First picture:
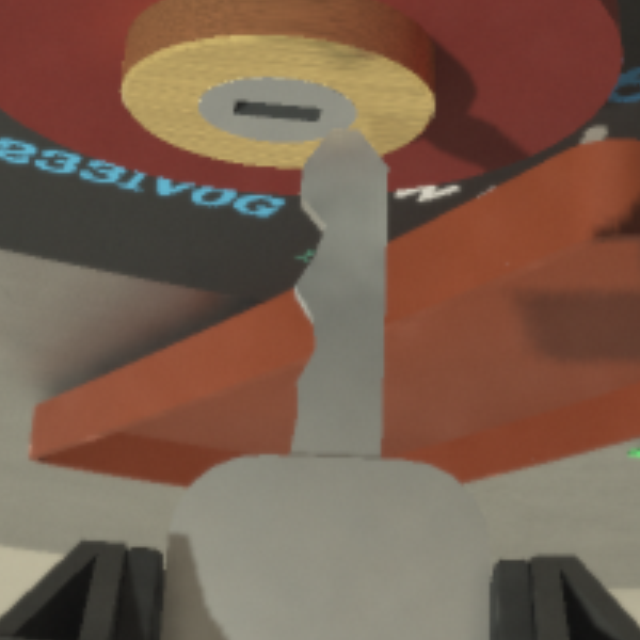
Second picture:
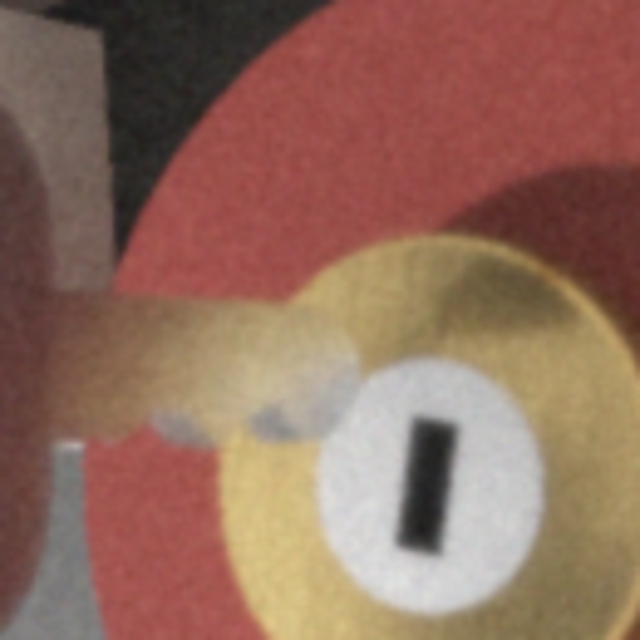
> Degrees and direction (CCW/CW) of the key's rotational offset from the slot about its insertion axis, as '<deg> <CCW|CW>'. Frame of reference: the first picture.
8 CCW
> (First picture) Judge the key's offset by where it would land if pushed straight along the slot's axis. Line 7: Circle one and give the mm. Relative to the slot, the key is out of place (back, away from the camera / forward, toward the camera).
Forward, toward the camera, 3.4 mm
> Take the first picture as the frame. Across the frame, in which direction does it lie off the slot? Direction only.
right
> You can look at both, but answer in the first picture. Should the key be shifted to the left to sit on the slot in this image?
Yes
